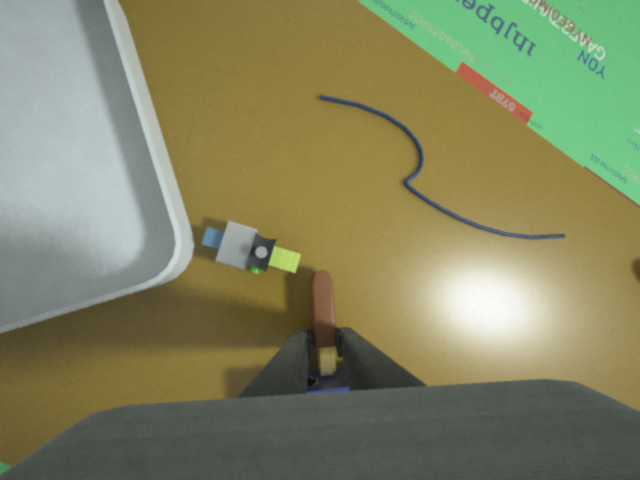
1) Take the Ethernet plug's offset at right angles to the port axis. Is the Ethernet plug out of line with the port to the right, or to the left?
right

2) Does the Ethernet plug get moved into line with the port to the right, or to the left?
left

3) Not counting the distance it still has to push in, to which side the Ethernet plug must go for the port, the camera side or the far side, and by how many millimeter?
To the camera side, 8.6 mm.

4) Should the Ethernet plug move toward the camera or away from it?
toward

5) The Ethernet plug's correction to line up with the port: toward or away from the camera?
Toward
